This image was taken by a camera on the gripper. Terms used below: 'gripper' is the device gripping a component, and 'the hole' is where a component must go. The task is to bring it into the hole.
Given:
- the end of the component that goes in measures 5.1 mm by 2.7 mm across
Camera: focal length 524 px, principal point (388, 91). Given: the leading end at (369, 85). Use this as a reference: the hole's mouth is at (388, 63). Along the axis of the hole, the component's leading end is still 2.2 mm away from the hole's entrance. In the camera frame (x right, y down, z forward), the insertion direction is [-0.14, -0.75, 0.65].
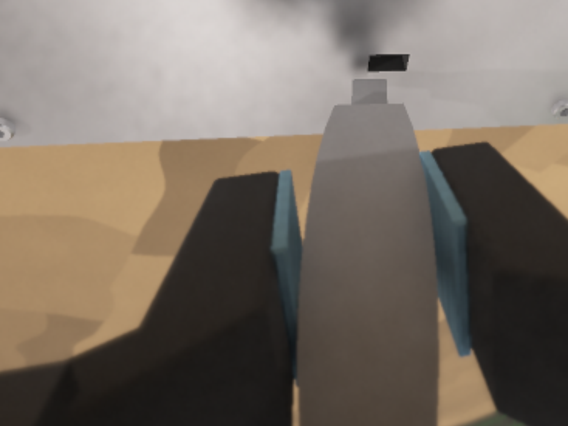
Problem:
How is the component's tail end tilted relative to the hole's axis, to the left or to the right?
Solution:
left
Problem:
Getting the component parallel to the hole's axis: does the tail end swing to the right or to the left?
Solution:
right
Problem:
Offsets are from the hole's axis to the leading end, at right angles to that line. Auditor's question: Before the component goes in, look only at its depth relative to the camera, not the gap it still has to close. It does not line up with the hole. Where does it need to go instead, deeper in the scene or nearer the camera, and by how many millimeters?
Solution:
Nearer the camera, 1.7 mm
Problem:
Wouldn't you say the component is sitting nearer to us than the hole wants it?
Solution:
No
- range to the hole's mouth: 7.9 cm
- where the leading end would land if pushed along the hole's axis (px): (368, 74)
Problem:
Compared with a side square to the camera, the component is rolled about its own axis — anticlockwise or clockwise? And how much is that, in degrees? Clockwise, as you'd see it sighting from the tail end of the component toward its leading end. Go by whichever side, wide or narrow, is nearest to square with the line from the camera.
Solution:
2° anticlockwise
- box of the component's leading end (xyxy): [352, 78, 386, 92]
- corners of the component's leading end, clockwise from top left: (352, 79), (386, 78), (386, 91), (353, 92)
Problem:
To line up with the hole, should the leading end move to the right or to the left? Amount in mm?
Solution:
3.4 mm right
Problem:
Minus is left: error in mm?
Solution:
-3.4 mm
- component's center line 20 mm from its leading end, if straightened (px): (388, 202)
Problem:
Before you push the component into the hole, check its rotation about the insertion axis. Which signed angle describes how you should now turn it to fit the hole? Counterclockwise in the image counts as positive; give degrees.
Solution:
-7°
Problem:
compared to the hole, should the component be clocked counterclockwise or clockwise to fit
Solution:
clockwise
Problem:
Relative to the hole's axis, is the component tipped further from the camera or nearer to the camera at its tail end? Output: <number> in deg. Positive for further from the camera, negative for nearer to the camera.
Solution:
-7
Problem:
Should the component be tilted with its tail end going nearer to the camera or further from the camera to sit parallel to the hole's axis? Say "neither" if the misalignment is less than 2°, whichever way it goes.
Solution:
further
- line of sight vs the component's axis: 42°
